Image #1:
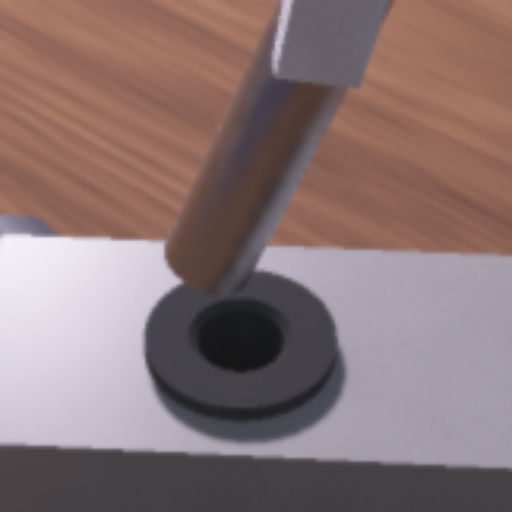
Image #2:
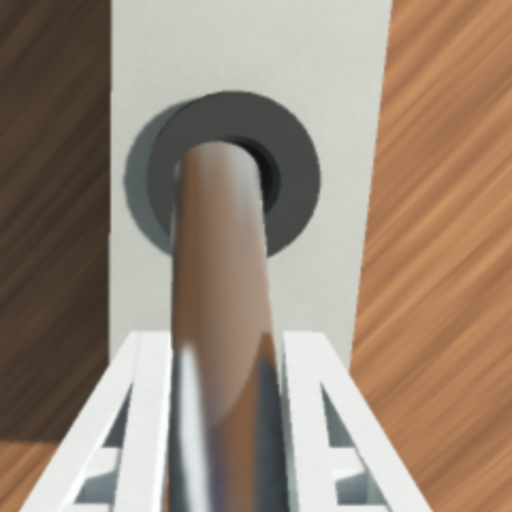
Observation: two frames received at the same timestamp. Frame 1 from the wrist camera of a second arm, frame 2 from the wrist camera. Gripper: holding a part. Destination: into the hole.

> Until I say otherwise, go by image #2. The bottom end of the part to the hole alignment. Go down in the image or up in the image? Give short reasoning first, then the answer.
Tip at (216, 179), hole at (233, 182)
Gap along the axis ≈ 16.2 mm
Pushed straight in, it lands at (217, 153)
Its miss has a component of 29.3 px up in the image
Scale that way ≈ 6.35 px/mm
Offset = 29.3 / 6.35 = 4.6 mm
Answer: Down

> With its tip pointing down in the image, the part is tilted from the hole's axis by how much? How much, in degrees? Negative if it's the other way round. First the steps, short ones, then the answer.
Tip at (216, 179)
50 mm back along its center line: (227, 460)
If it were straight, that would be at (209, 312)
The difference has a component of 162.1 px down in the image
At about 9.14 px/mm, that's 162.1 / 9.14 = 17.7 mm
Its back end leans asin(17.7 / 50) = 21° that way, so its tip points up in the image
Answer: -21

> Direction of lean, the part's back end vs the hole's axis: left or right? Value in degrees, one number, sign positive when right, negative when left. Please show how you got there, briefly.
Tip at (216, 179)
50 mm back along its center line: (227, 460)
If it were straight, that would be at (209, 312)
The difference has a component of 15.8 px right
At about 10.2 px/mm, that's 15.8 / 10.2 = 1.5 mm
Its back end leans asin(1.5 / 50) = 2° that way, so its tip points left
Answer: +2
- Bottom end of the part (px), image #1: (206, 262)
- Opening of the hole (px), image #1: (240, 334)
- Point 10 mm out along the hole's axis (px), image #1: (241, 283)
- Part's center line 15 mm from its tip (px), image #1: (248, 178)
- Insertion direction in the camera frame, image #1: [0.01, 0.76, 0.65]
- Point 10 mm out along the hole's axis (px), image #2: (234, 199)
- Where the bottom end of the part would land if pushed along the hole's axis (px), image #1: (207, 347)

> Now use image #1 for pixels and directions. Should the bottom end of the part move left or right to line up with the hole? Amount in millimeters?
4.6 mm right
